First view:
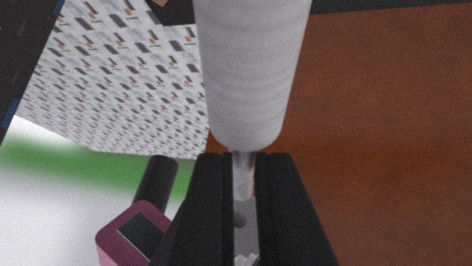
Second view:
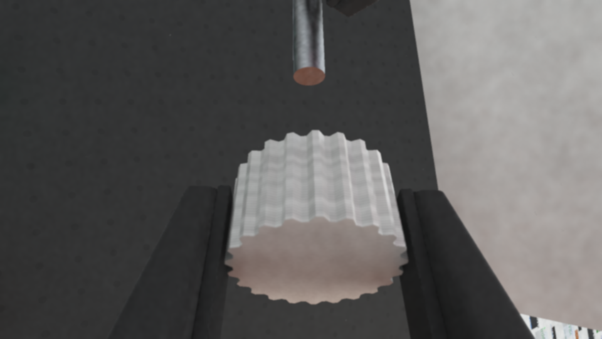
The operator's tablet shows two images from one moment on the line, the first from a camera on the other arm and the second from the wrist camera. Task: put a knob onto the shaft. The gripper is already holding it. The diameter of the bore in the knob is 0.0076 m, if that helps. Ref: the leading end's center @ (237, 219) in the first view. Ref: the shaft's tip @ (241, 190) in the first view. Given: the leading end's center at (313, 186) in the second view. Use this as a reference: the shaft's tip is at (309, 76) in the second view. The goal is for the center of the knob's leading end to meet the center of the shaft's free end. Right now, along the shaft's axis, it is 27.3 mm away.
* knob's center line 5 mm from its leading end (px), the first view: (235, 226)
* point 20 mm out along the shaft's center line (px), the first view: (240, 210)
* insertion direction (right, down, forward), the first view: [0.00, -0.54, -0.84]
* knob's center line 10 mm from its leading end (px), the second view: (314, 229)
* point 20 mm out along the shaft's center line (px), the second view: (311, 156)
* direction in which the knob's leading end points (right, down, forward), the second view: [-0.01, -0.75, 0.66]
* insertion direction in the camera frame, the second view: [-0.01, -0.93, 0.36]
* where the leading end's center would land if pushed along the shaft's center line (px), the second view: (309, 72)
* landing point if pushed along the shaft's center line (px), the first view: (238, 194)
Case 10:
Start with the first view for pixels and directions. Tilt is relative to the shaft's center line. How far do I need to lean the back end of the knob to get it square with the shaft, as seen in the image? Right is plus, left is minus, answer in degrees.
12.0°
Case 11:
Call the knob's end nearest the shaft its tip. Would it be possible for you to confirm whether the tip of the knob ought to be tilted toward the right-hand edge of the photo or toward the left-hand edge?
It ought to be tilted toward the left-hand edge.
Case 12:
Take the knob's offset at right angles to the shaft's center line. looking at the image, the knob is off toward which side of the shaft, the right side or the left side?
the left side
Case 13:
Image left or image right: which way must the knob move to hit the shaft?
Image right
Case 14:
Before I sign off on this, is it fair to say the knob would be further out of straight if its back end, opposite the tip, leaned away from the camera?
No
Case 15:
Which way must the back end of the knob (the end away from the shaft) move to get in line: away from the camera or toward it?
Away from the camera
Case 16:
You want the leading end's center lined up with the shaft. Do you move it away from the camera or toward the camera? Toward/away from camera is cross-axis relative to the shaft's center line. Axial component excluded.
away
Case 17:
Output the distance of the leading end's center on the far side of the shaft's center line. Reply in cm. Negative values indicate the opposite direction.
-0.13
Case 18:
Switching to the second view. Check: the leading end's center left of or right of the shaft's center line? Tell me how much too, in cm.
right, 0.02 cm
